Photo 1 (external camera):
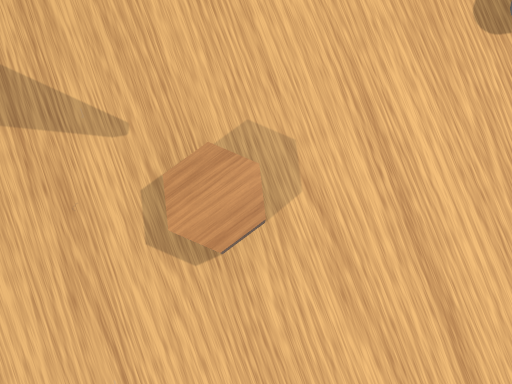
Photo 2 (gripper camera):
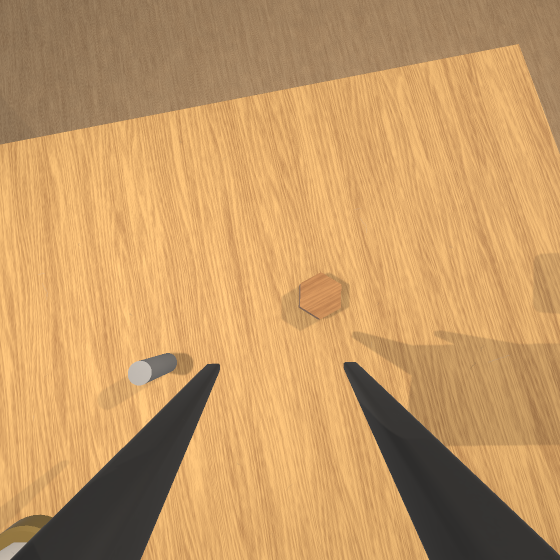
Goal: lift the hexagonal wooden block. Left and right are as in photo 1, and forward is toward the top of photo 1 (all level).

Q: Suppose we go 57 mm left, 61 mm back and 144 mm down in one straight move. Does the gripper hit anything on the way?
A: No.
